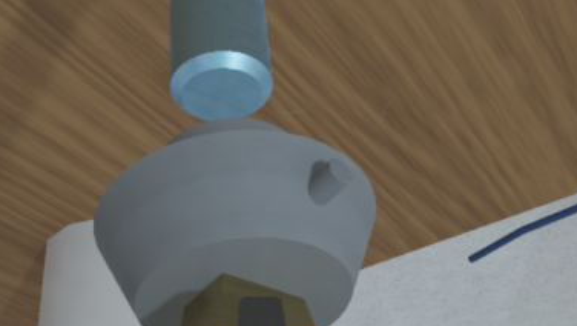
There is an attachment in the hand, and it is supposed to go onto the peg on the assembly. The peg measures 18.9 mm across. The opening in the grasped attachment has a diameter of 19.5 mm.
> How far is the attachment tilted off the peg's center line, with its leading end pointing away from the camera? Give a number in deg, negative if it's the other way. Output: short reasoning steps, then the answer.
If it were straight, the attachment would be seen about 54° from end-on
It's seen about 49° from end-on
Its back end leans 54 - 49 = 5° closer to the camera, so its leading end points farther from the camera
So: 5
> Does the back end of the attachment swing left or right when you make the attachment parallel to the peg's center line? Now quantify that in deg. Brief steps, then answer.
Leading end at (229, 170)
20 mm back along its center line: (240, 271)
If it were straight, that would be at (236, 278)
The difference has a component of 5.1 px right
At about 6.73 px/mm, that's 5.1 / 6.73 = 0.8 mm
Its back end leans asin(0.8 / 20) = 2° that way, so its leading end points left
So: 2 degrees left
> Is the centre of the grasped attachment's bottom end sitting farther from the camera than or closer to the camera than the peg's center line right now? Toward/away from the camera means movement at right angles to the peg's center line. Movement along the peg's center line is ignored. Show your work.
Leading end at (229, 170), peg at (221, 96)
Gap along the axis ≈ 20.3 mm
Pushed straight on, it lands at (224, 77)
Its miss has a component of 18.3 px closer to the camera
Scale that way ≈ 3.74 px/mm
Offset = 18.3 / 3.74 = 4.9 mm
So: closer
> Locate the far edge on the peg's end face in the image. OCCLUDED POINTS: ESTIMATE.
(223, 122)
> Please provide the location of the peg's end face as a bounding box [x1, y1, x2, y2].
[181, 67, 262, 121]
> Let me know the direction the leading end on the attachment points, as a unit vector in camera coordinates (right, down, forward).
[-0.09, -0.77, 0.63]
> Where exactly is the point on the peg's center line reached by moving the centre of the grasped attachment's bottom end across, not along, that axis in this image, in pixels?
(227, 187)
